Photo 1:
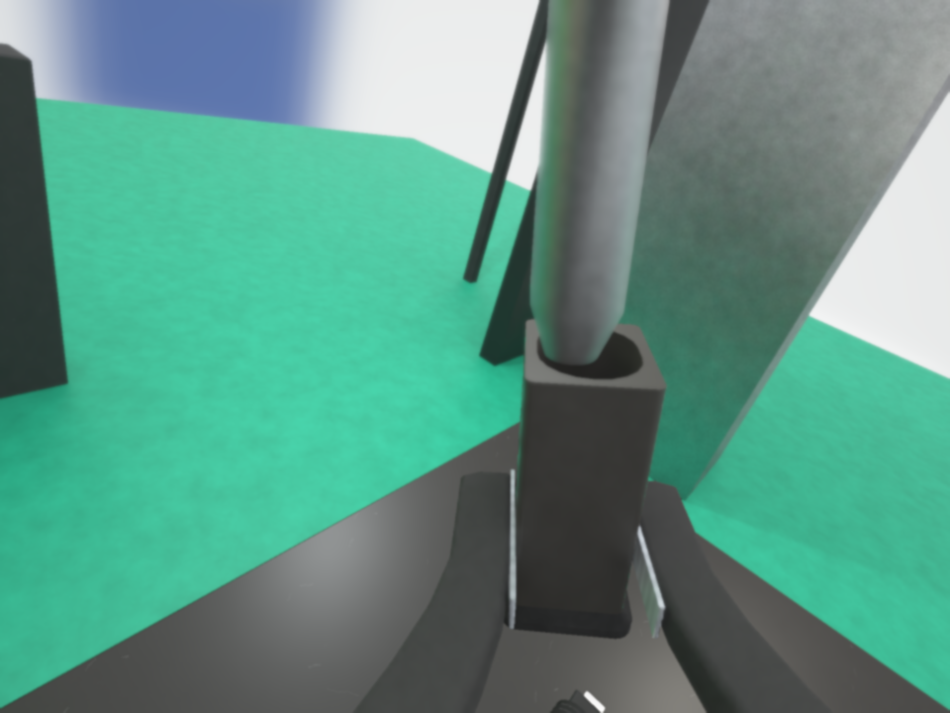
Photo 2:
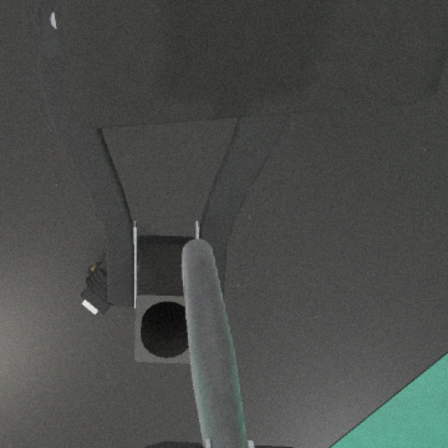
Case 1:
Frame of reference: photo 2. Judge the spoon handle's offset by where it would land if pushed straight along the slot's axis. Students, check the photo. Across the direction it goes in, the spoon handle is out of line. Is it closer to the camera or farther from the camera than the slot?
Closer
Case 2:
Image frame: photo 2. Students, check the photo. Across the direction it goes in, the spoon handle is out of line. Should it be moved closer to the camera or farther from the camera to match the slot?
Farther
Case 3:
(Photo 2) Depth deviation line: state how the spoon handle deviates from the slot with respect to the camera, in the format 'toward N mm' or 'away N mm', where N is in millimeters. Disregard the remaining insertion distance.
toward 24.4 mm
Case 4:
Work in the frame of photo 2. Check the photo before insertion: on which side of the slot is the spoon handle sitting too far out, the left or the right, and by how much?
The right, 8.2 mm
